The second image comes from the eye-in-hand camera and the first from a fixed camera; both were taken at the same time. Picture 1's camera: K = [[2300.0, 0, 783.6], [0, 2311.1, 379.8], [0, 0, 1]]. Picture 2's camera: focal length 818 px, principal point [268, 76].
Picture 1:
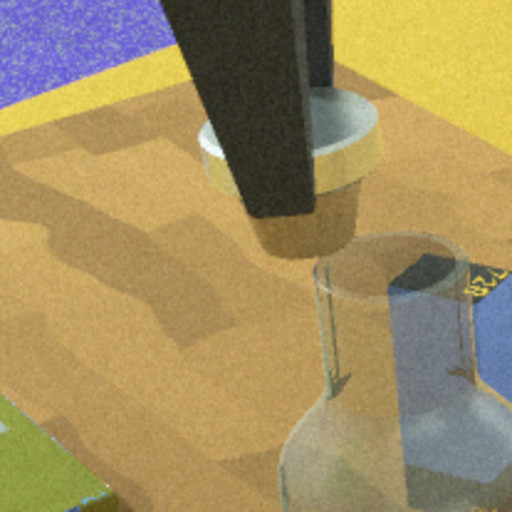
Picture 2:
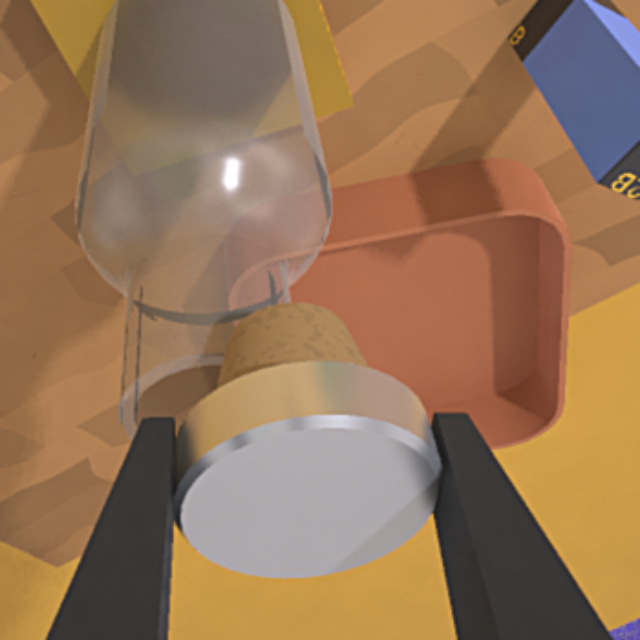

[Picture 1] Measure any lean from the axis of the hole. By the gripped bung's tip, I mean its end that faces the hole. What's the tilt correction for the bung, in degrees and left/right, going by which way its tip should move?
2.9° left
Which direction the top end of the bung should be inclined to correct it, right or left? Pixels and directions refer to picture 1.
It should be inclined to the right.
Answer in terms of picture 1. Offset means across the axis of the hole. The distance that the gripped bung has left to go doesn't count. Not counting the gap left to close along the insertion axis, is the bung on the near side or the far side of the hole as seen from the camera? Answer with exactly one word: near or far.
far
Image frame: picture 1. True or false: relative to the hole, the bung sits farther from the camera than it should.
True
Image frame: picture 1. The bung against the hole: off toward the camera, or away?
away
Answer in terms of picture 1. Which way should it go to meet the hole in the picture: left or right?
Right
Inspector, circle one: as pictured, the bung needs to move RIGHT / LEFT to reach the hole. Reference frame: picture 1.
Right
